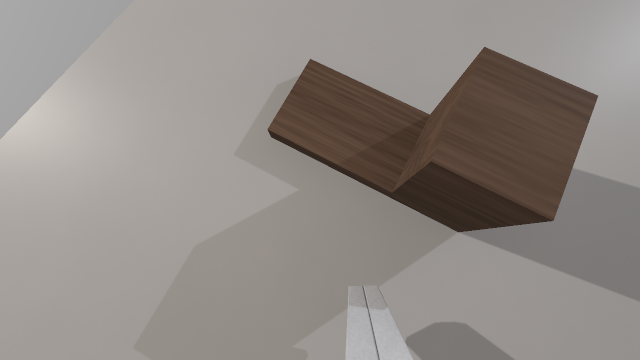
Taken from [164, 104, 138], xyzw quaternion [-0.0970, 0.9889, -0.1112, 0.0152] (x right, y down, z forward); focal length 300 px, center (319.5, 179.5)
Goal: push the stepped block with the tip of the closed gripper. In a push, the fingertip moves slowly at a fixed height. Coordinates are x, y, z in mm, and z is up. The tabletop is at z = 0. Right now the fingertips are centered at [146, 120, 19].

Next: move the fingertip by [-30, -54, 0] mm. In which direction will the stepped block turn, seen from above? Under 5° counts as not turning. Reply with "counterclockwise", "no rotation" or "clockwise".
counterclockwise
